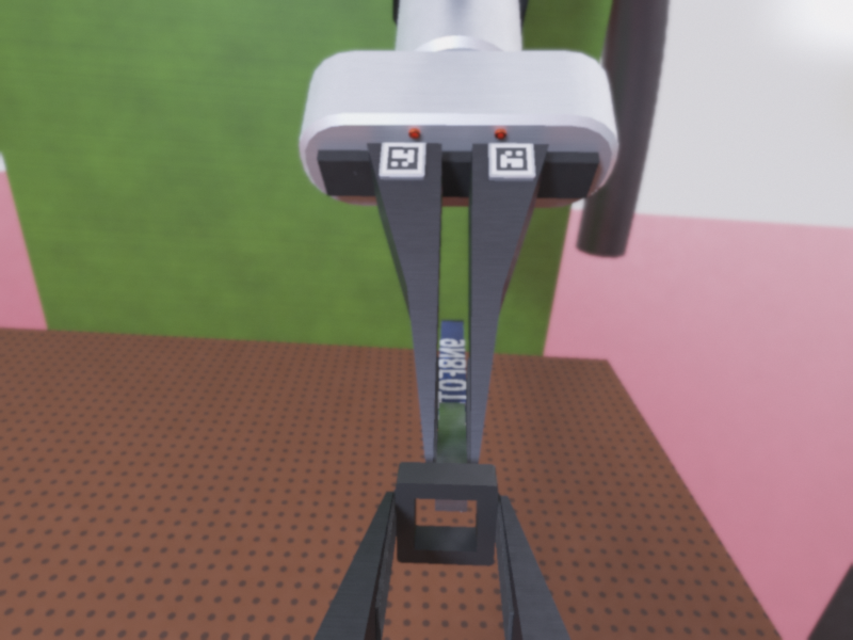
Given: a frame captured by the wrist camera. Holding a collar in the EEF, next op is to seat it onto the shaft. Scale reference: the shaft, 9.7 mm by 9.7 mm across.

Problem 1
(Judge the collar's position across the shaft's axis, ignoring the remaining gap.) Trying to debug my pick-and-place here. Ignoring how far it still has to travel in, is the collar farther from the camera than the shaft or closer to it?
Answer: Farther
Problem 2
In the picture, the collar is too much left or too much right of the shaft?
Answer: Too much left
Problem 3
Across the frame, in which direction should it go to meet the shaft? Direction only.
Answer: right
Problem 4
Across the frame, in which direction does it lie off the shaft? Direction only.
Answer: left
